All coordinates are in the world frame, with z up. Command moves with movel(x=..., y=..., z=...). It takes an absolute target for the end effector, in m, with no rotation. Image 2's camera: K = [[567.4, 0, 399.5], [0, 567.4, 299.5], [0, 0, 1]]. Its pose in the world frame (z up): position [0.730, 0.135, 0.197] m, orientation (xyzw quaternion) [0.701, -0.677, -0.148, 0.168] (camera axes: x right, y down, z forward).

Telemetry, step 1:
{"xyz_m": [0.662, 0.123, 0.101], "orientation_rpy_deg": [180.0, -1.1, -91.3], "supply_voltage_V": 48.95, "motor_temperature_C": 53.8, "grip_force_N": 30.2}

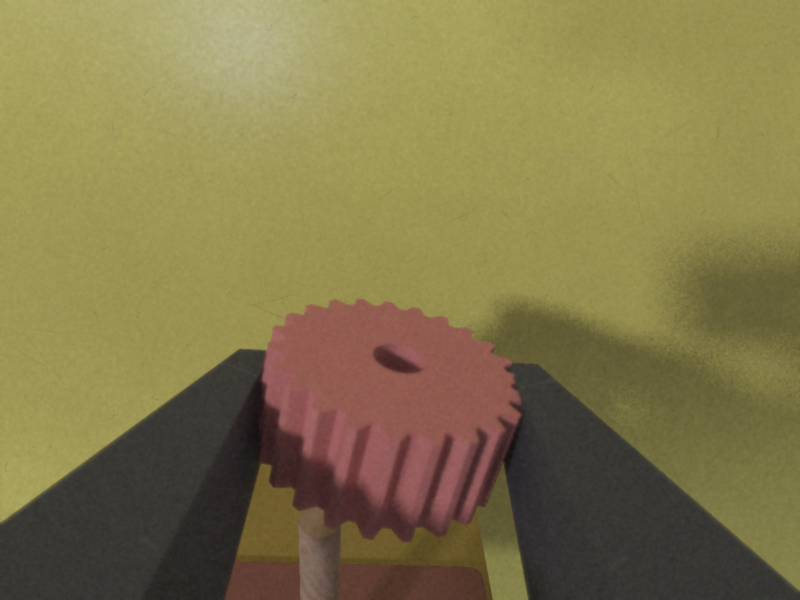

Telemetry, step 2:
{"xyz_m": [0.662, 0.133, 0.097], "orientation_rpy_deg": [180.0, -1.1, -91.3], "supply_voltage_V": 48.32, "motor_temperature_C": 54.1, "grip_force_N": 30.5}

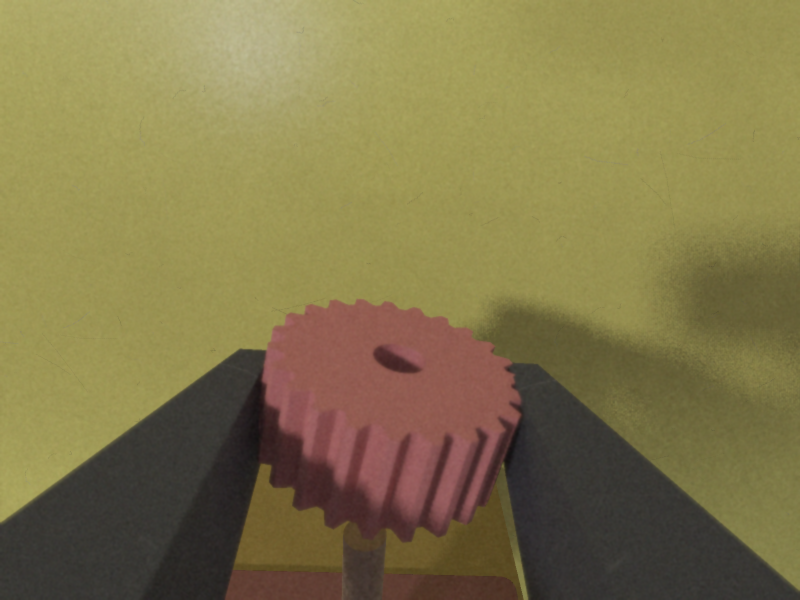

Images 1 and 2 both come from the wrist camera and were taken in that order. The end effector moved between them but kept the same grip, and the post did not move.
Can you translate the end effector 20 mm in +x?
movel(x=0.682, y=0.133, z=0.097)
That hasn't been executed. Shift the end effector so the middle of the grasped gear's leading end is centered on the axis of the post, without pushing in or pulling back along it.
movel(x=0.662, y=0.135, z=0.093)
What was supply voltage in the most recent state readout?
48.32 V
